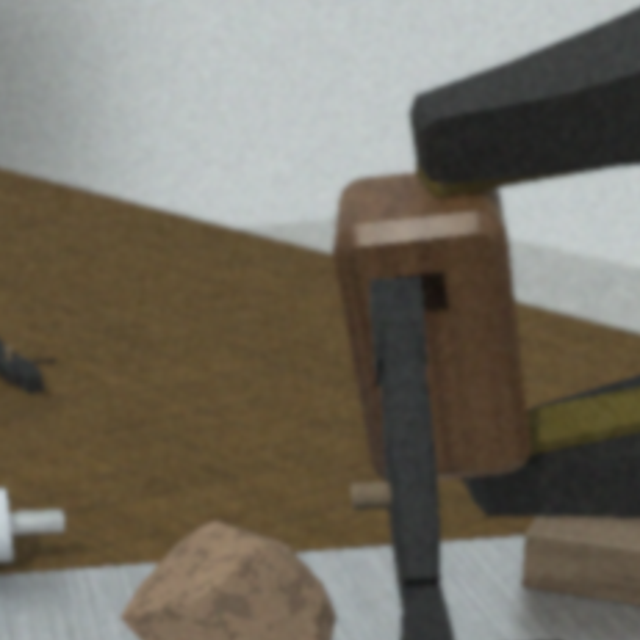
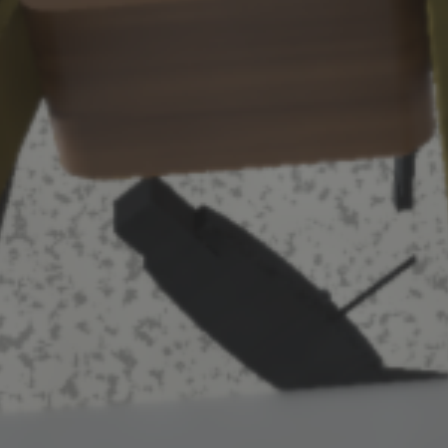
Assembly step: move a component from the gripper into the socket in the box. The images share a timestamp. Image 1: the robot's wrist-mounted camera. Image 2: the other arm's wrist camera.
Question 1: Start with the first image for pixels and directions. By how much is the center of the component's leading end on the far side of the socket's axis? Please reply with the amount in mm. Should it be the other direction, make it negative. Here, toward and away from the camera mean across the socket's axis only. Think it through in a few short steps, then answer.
The first image: leading end at (394, 292), socket at (423, 297)
The second image: leading end at (132, 200), socket at (165, 115)
Let g be the gap along the axis, d the offset away from the first image's camera, and s the offset to the right in the first image
s ≈ -2.6 mm
In the first image it looks -0.4 mm out along the axis: 0.36 g + 0.93 d + 0.02 s = -0.4
In the second image it looks 6.3 mm out along the axis: 0.8 g + 0.04 d + 0.59 s = 6.3
Solving: g = 10.0 mm, d = -4.2 mm
So: -4.2
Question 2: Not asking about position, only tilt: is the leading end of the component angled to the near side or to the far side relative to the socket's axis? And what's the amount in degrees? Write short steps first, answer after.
If it were straight, the component would be seen about 21° from end-on
It's seen about 54° from end-on
Its back end leans 54 - 21 = 33° to the far side, so its leading end points to the near side
So: 33° to the near side
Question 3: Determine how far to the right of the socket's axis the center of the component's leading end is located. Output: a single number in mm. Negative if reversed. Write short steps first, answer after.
Leading end at (394, 292), socket at (423, 297)
Gap along the axis ≈ 9.9 mm
Pushed straight in, it lands at (395, 253)
Its miss has a component of 27.7 px left
Scale that way ≈ 10.65 px/mm
Offset = 27.7 / 10.65 = 2.6 mm
So: -2.6
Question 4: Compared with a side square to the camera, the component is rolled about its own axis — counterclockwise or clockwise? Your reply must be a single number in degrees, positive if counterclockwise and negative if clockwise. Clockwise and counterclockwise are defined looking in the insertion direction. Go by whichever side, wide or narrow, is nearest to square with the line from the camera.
-4
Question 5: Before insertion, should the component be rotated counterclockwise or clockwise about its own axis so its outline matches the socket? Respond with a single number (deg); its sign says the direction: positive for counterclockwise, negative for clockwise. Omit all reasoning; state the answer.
9
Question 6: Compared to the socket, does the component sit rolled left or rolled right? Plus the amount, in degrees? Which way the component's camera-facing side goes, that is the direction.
9° right
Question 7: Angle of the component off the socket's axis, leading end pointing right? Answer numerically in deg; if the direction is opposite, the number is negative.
-4
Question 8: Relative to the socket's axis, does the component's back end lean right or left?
right
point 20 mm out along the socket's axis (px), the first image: (426, 385)
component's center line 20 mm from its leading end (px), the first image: (412, 495)
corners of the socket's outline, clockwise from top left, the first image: (395, 276), (443, 271), (450, 317), (403, 322)
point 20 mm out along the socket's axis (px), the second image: (202, 303)
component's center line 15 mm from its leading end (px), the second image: (252, 302)
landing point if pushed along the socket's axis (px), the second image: (111, 104)
